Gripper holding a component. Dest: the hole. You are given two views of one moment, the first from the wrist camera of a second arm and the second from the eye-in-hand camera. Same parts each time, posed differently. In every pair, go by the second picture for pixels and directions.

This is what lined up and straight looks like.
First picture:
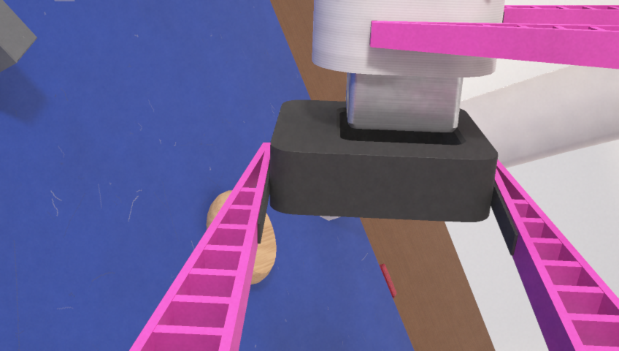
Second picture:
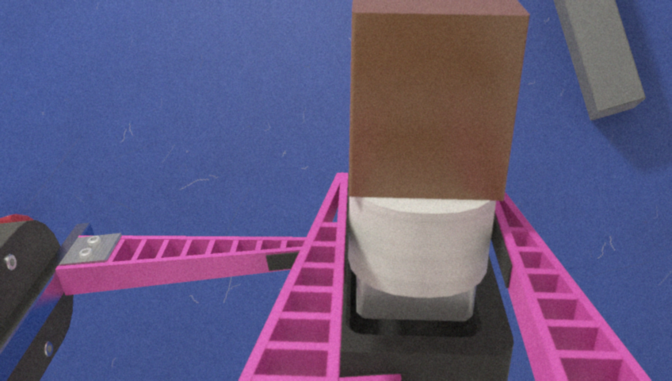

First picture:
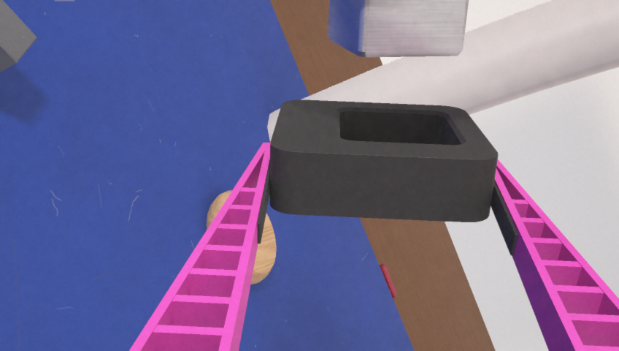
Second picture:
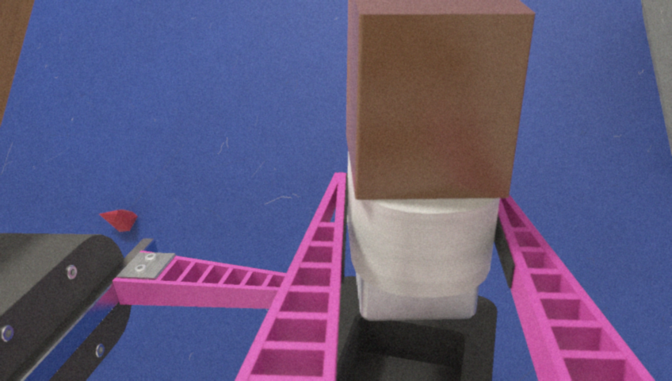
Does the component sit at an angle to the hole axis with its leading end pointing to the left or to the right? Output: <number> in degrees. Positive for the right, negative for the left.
0
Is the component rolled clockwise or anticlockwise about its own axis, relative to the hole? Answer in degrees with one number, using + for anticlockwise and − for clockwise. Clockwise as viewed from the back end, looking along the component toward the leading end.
17
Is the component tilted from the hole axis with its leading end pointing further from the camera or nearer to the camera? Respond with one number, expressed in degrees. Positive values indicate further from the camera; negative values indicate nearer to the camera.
0
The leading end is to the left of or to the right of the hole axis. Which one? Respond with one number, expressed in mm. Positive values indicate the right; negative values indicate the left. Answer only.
0.6
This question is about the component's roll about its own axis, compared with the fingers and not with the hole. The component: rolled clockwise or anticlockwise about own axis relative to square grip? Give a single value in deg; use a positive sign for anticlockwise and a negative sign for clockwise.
4

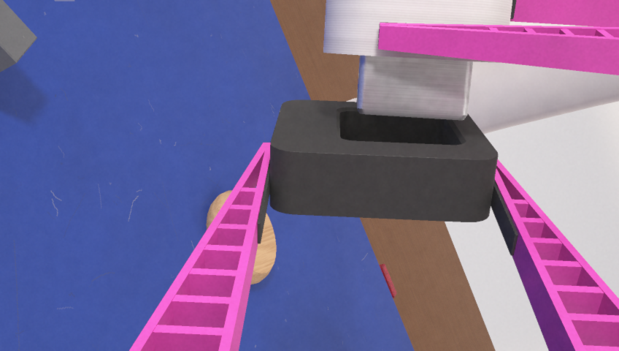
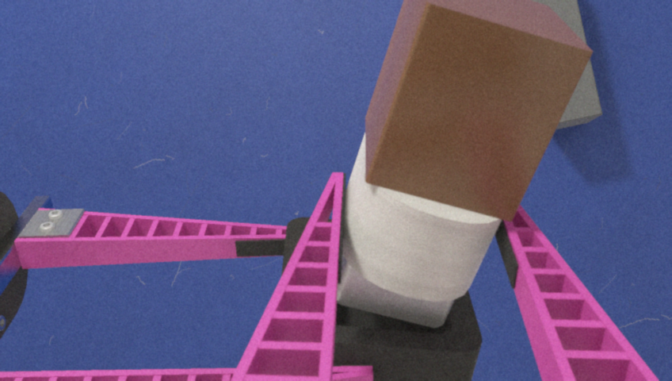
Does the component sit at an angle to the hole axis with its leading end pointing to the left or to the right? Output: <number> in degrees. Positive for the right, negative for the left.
-9
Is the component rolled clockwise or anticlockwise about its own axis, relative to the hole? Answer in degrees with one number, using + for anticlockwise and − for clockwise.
-3
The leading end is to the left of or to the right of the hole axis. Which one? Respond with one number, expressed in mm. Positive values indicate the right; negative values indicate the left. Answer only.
0.5
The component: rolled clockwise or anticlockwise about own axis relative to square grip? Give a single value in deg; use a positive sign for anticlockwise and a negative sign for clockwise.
0
